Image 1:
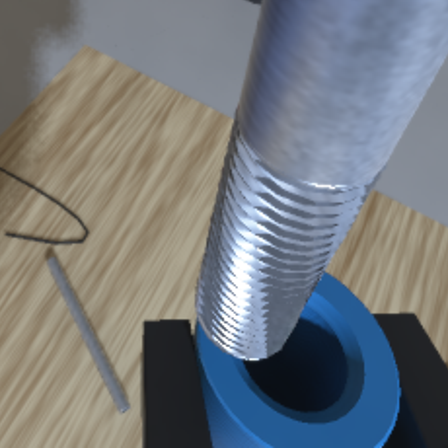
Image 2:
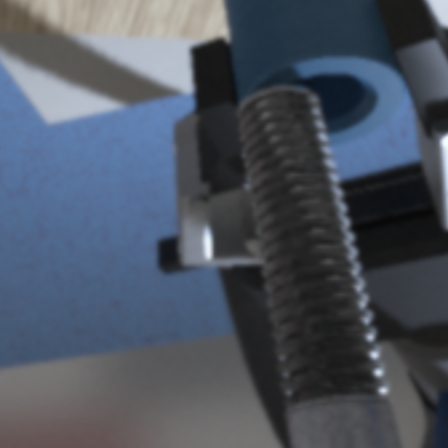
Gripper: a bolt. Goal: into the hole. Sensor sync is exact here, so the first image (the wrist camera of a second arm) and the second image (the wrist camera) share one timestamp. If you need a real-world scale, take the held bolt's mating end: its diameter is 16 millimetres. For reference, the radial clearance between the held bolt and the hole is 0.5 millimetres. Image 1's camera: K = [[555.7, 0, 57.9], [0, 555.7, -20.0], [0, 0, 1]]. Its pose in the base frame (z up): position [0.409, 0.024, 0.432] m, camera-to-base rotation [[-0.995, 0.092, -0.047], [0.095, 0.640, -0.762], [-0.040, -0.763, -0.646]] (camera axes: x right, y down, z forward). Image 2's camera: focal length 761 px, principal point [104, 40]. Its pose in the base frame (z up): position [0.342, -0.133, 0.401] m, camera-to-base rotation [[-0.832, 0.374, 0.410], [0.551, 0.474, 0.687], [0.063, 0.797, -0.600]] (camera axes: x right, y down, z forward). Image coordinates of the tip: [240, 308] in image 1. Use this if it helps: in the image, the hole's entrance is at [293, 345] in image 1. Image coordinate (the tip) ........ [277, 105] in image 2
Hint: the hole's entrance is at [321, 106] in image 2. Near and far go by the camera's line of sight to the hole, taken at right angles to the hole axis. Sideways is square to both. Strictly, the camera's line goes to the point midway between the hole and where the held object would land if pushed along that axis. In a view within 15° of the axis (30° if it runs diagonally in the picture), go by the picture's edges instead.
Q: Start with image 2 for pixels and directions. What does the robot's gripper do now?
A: Swing the bolt's rear end 4.6 degrees toward the camera, pivoting on its tip. Move the bolt 8.1 mm right and 4.0 mm away from the camera. Then slide it straight in.

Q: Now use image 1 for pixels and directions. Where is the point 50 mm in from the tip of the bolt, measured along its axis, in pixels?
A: [304, 139]

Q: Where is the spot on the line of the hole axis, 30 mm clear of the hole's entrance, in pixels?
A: [336, 247]

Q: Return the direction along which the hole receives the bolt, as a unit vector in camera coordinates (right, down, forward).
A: [0.06, 0.81, 0.58]

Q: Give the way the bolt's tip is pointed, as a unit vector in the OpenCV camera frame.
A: [0.06, 0.76, 0.64]

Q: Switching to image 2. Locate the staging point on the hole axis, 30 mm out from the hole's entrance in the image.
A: [357, 252]

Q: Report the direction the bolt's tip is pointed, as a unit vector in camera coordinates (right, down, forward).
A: [-0.04, -0.80, 0.59]

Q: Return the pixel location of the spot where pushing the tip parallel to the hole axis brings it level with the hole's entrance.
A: [276, 102]

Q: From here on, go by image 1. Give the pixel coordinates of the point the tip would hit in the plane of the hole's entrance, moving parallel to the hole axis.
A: [239, 310]
